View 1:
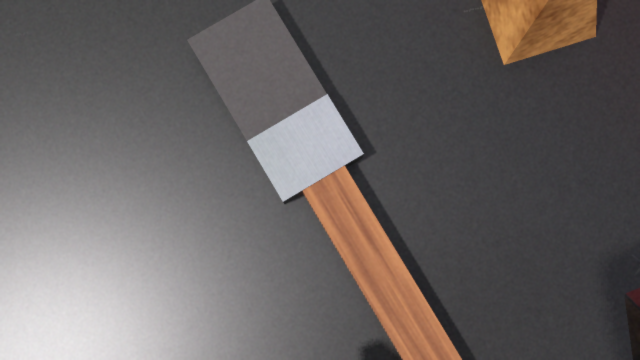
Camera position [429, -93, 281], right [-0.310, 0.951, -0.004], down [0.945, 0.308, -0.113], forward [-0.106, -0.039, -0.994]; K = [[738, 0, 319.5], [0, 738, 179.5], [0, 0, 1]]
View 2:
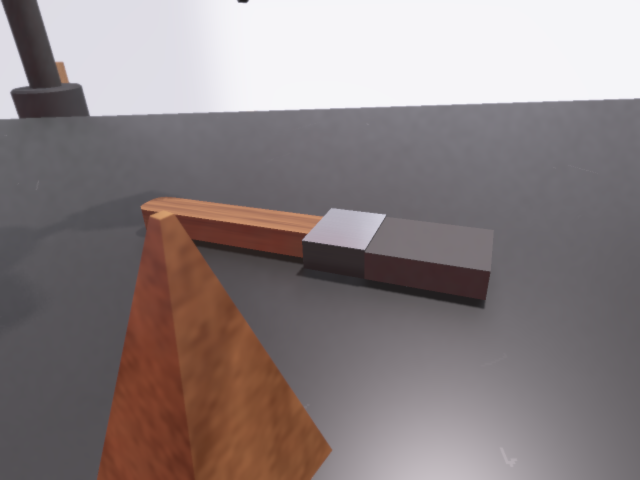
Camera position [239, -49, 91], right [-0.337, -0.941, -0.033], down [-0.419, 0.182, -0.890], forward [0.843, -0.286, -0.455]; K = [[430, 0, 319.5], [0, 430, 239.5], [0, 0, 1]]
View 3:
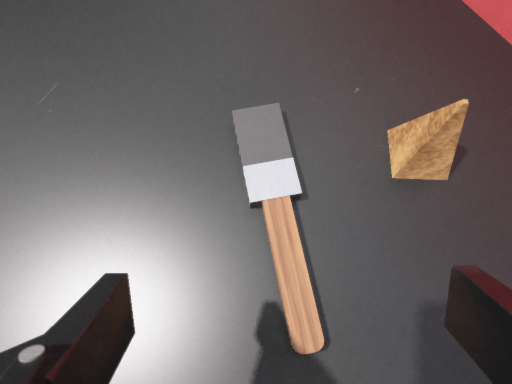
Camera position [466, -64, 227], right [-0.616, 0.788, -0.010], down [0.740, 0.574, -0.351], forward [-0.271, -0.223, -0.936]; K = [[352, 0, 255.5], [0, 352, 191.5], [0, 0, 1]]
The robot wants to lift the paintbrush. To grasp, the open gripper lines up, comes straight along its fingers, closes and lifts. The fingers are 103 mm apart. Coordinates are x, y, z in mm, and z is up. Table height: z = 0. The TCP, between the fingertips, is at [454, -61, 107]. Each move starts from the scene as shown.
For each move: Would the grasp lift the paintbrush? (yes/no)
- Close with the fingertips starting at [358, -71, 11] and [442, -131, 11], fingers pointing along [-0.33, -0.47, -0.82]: yes
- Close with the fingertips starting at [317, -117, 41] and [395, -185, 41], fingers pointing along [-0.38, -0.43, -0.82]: no
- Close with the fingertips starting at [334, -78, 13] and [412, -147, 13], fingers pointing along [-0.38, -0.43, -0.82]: yes
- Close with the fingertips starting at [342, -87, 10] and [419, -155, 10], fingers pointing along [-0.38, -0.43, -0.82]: yes
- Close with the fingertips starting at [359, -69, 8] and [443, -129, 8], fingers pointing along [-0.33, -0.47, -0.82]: yes
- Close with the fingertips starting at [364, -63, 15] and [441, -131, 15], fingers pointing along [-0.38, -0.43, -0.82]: yes
